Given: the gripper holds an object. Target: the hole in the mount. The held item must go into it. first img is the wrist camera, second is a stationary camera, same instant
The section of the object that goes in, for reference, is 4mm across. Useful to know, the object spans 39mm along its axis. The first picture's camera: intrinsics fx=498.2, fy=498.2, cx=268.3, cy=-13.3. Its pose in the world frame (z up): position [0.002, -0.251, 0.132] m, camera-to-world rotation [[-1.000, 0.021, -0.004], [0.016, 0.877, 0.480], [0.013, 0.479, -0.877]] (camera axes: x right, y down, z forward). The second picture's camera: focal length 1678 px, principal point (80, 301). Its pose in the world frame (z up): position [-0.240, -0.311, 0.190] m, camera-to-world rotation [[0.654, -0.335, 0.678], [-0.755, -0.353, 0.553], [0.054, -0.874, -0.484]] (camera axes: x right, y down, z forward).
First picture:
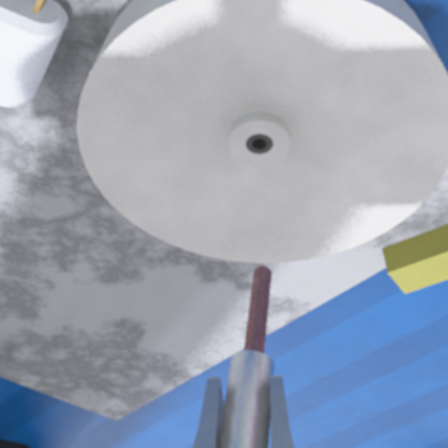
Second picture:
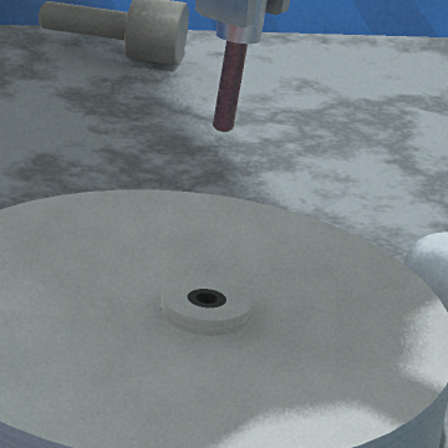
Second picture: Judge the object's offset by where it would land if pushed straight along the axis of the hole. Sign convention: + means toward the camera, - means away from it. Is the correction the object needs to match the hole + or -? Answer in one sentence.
The correction is -.
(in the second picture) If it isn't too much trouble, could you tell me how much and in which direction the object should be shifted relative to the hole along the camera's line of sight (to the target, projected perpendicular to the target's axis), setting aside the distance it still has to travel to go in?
1 mm away from the camera
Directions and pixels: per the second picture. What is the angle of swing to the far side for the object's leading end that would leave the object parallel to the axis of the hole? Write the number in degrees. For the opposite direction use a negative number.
6
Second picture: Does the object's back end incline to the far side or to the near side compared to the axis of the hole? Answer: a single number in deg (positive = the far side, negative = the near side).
6
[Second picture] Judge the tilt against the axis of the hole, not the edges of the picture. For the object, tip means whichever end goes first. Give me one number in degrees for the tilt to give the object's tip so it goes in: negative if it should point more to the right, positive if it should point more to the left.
-4°
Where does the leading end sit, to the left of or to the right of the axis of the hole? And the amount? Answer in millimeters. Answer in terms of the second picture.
0 mm
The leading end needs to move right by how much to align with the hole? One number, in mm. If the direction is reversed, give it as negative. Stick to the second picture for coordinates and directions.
0
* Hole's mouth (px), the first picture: (259, 144)
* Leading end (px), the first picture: (263, 269)
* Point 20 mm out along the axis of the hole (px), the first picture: (259, 204)
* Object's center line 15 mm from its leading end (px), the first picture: (254, 344)
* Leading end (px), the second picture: (222, 129)
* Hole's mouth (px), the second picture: (206, 298)
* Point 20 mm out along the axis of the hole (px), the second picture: (216, 208)
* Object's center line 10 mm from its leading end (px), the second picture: (231, 78)
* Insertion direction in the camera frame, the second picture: [-0.05, 0.87, 0.48]
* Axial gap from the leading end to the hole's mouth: 37 mm
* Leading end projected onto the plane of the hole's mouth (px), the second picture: (205, 300)
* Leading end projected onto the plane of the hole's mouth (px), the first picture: (262, 143)
